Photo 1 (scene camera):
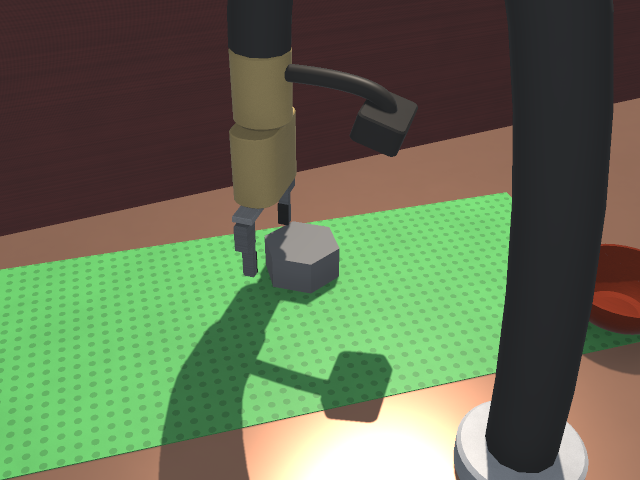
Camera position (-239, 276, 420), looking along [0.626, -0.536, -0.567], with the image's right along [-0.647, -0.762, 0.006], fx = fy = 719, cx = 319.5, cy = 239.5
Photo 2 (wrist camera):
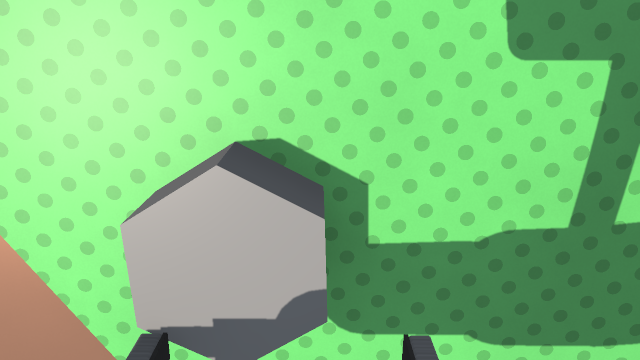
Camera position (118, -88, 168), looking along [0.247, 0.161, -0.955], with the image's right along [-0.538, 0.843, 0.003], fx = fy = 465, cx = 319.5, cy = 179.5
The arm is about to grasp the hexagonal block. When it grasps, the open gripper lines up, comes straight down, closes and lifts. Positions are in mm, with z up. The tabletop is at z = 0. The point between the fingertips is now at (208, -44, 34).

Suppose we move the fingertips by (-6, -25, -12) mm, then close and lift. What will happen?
It's held firmly, and lifts cleanly.

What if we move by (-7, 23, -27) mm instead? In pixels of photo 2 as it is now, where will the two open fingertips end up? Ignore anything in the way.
(249, 316) and (447, 317)

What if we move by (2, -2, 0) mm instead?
(161, 346) and (394, 348)

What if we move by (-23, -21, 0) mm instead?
(143, 263) and (390, 265)

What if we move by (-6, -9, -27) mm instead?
(177, 280) and (381, 281)

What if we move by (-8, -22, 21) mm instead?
(89, 337) and (369, 339)
